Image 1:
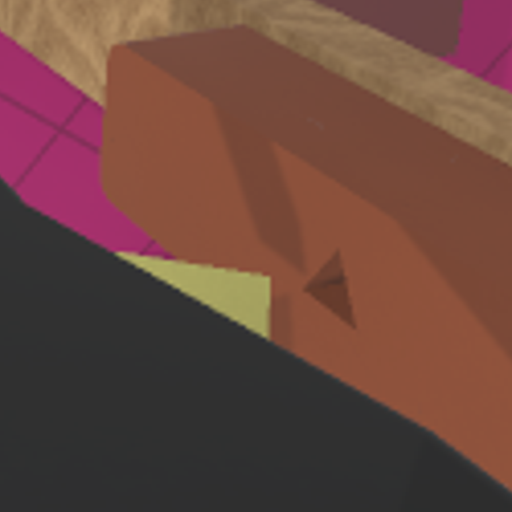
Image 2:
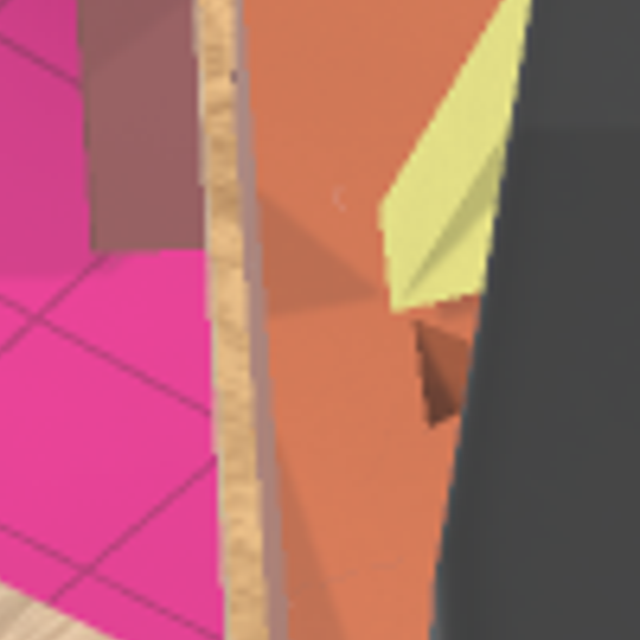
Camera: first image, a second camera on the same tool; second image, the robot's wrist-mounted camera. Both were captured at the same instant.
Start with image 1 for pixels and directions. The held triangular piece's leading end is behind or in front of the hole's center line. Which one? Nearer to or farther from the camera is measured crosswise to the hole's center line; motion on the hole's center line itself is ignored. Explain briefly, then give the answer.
Image 1: tip at (251, 315), hole at (332, 289)
Image 2: tip at (421, 268), hole at (460, 372)
Let g be the gap along the axis, d the offset away from image 1's camera, and s the offset downward in image 1
s ≈ 1.4 mm
In image 1 it looks 8.1 mm out along the axis: 0.85 g + 0.53 d = 8.1
In image 2 it looks -3.0 mm across the axis (right is positive): -0.74 d - 0.67 s = -3.0
Solving: g = 7.8 mm, d = 2.8 mm
Answer: behind
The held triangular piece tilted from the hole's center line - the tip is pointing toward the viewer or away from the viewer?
away
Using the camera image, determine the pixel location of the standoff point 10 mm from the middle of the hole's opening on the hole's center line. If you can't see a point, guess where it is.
(242, 303)
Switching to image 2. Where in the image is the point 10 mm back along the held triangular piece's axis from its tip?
(487, 162)
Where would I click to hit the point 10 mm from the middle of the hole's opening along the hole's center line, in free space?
(471, 260)
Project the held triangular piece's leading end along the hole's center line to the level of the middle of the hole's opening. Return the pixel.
(414, 354)
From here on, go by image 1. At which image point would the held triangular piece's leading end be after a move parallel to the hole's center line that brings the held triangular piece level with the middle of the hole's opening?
(320, 304)
